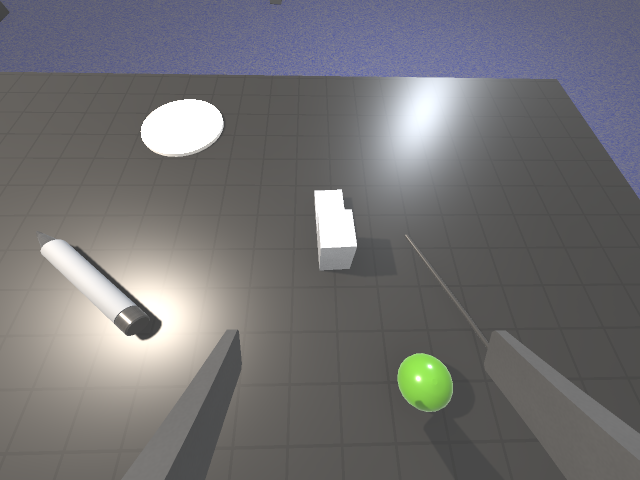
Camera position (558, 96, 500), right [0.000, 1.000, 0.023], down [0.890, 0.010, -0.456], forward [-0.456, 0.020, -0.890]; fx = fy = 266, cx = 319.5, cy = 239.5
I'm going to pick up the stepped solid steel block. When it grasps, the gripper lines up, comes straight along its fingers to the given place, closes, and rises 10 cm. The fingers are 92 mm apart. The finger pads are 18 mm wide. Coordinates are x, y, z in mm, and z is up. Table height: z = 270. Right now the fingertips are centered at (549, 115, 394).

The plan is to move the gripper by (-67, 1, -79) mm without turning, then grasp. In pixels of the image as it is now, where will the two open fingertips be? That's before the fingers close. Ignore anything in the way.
(279, 261) and (401, 262)

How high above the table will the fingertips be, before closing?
45 mm

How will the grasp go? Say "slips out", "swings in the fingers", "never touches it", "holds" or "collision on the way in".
never touches it
